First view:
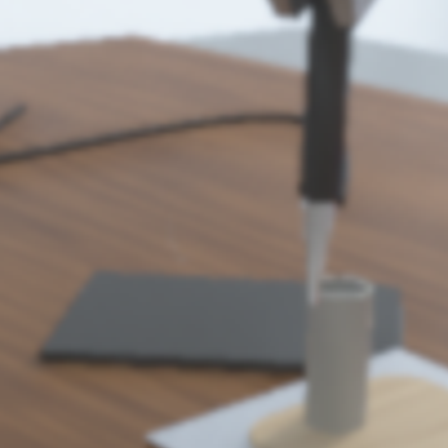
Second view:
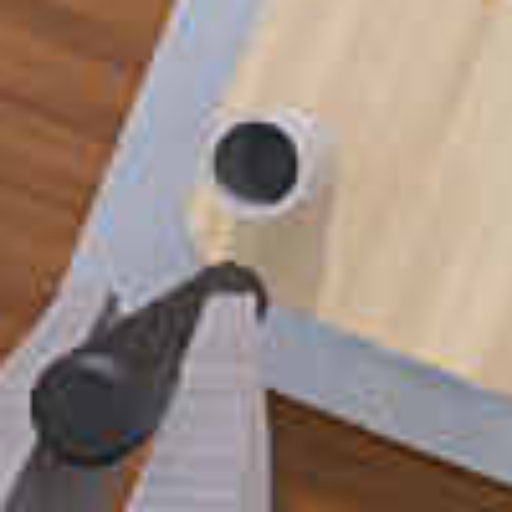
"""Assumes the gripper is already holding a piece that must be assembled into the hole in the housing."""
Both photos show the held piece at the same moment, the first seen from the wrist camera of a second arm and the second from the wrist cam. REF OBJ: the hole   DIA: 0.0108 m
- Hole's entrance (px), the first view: [341, 286]
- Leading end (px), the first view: [312, 302]
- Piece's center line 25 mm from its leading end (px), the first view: [320, 181]
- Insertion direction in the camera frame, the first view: [-0.05, 0.96, 0.28]
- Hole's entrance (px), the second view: [255, 165]
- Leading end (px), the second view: [255, 279]
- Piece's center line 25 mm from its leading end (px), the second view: [225, 303]
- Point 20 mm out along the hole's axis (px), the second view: [226, 172]
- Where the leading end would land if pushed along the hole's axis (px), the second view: [257, 278]
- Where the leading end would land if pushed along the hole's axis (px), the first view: [312, 307]
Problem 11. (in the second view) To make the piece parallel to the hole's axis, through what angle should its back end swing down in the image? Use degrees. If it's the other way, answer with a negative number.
0
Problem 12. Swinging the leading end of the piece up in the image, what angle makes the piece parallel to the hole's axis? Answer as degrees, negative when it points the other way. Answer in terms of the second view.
0
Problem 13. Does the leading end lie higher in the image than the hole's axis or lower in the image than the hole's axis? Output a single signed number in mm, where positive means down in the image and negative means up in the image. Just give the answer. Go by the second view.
14
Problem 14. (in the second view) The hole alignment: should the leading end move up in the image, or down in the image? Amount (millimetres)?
14 mm up
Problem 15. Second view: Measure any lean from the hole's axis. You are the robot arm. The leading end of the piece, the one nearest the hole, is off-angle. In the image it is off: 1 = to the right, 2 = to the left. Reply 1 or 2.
2
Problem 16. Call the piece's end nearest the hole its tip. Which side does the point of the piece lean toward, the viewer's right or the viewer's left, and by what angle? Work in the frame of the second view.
The viewer's left, 2°
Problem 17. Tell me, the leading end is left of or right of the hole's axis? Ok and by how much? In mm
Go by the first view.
6 mm left
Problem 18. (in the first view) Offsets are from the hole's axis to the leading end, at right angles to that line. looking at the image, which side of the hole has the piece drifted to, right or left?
left
